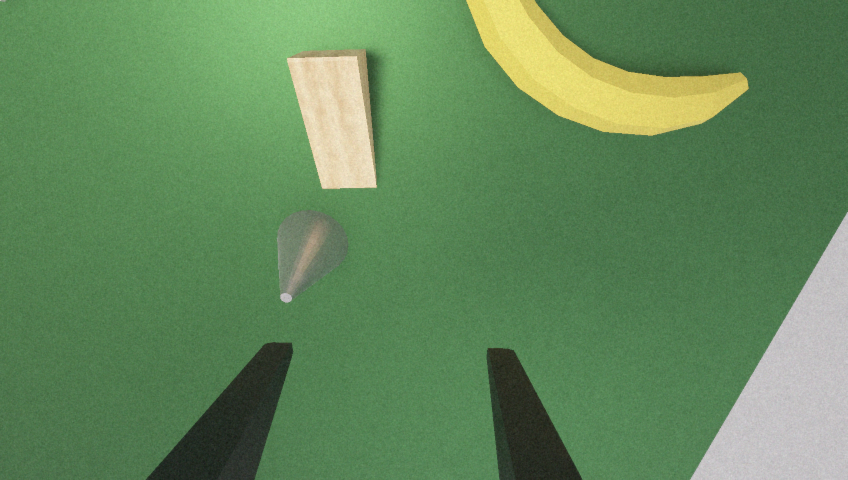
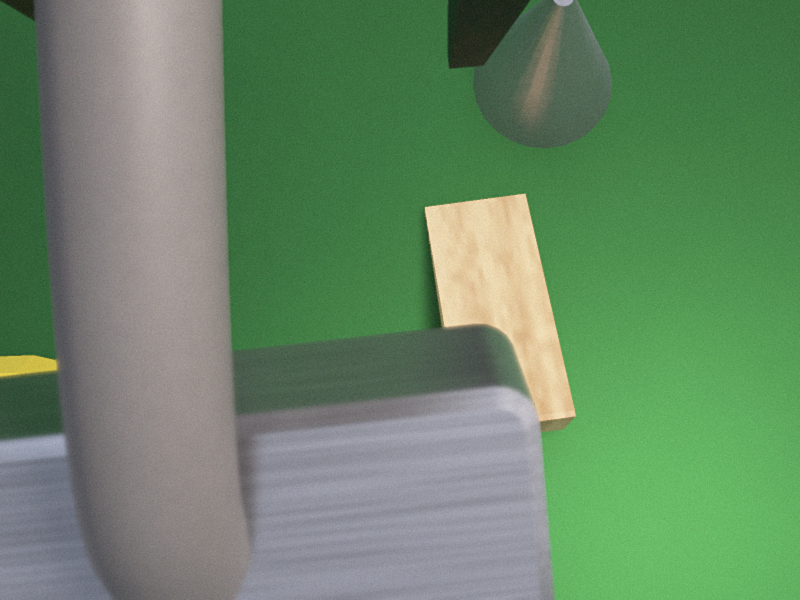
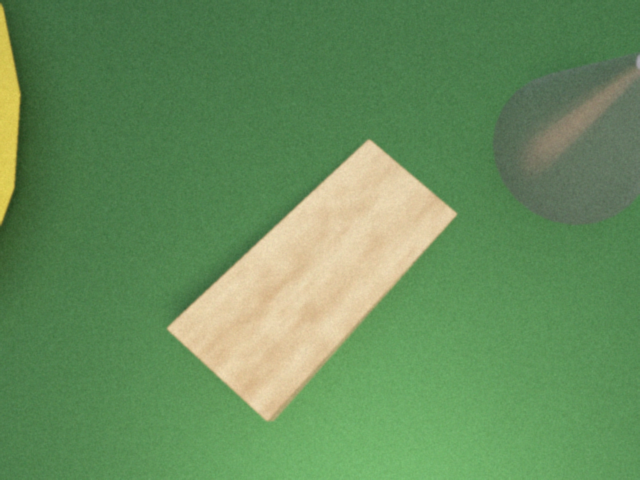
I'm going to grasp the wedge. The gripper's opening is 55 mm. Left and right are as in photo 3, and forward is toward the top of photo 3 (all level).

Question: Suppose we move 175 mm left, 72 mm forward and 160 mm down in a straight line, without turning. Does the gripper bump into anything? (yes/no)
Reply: no
